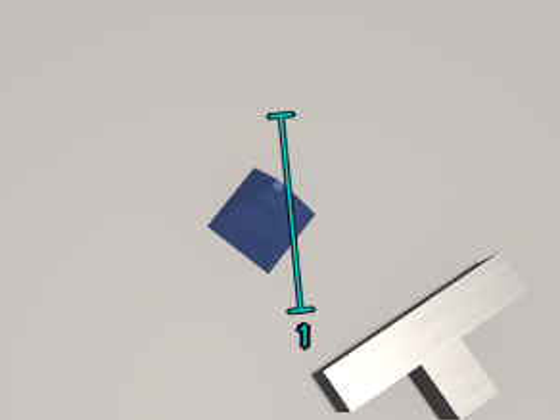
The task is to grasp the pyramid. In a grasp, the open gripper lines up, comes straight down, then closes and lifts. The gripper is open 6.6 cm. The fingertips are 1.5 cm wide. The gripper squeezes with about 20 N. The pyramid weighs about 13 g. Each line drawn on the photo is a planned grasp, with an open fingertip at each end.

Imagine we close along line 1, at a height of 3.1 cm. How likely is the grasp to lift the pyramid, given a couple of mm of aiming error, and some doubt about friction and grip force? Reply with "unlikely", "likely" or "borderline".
unlikely
